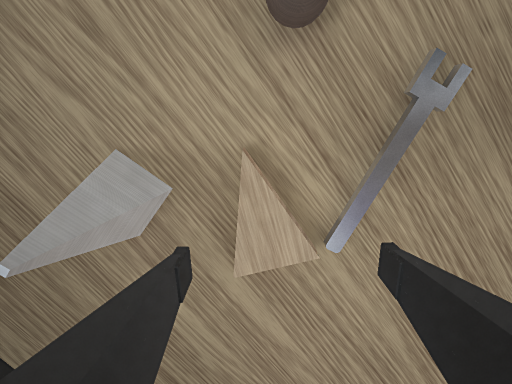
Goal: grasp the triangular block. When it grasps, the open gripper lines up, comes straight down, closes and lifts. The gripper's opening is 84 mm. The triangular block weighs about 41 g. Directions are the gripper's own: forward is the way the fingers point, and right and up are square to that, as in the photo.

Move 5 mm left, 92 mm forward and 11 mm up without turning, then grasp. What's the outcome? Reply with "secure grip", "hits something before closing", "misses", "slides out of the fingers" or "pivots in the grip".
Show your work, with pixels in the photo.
Open fingertips: (212, 186) and (321, 184)
Their height above the table: 8 mm
Way in: clear.
The fingers overlap it by 11 mm from their tips.
Width at the pads: 26 mm
Once gripped, the pads press on it about 20° from head-on.
Weight: about 41 g
Center of mass: (265, 227), 34 mm horizontally from the middle of where it's gripped
The pads can hold that.
Answer: secure grip
